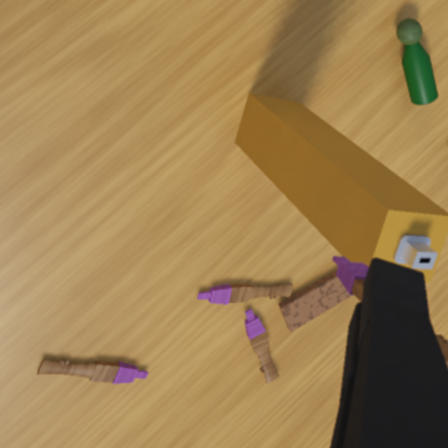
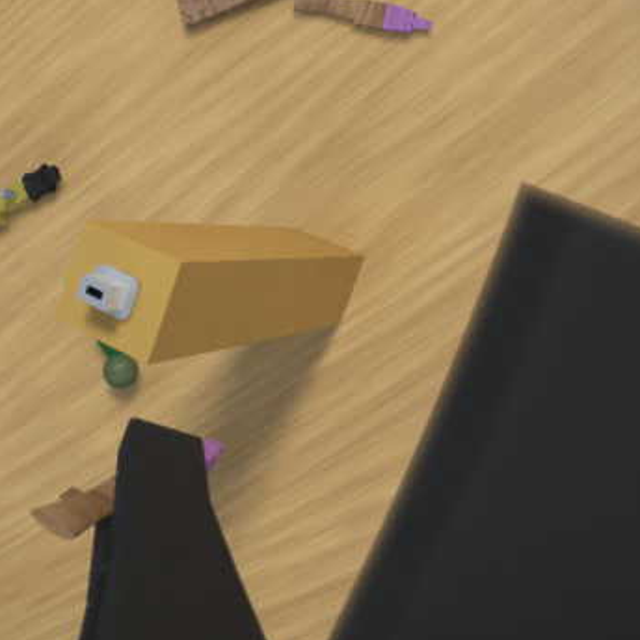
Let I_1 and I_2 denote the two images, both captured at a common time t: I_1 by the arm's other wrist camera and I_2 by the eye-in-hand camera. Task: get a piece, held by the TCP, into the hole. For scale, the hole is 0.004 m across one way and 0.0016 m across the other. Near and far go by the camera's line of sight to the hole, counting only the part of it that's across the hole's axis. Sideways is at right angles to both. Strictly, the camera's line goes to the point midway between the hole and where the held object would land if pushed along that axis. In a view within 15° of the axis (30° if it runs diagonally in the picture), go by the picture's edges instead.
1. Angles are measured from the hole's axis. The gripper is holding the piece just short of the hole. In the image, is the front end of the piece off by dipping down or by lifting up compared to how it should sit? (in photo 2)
up
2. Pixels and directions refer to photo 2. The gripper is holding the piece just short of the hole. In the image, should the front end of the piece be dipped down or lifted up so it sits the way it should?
down
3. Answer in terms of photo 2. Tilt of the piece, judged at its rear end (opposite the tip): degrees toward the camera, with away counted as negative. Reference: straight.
-1.7°
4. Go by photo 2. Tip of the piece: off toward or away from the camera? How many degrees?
Toward, 1.7°
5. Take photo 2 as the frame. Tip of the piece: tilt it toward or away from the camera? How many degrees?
Away, 1.7°
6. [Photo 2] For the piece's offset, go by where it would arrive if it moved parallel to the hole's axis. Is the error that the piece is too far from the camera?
No
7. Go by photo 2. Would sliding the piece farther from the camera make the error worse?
No
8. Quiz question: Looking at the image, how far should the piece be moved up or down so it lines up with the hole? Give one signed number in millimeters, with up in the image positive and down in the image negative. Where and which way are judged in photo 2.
+34 mm
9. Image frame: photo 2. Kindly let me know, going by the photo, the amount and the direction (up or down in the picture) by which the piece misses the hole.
Down, 34 mm
